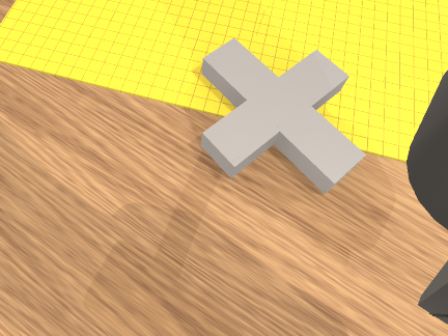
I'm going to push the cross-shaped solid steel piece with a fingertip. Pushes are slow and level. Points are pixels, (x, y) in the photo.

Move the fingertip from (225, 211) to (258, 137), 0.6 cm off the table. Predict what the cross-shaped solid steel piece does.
It slides, and turns clockwise by about 5° (seen from above).
